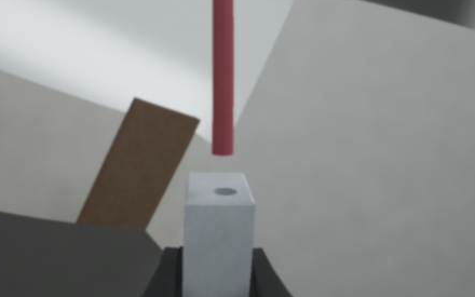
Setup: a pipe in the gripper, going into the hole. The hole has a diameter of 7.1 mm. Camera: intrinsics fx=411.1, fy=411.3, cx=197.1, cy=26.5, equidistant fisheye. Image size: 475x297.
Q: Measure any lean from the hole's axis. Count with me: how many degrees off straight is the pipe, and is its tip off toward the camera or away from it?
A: 4 degrees, toward the camera.
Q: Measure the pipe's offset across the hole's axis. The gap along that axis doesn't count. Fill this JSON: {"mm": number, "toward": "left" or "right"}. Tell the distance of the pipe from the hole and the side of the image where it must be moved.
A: {"mm": 1.1, "toward": "right"}
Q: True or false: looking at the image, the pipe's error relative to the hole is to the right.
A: False
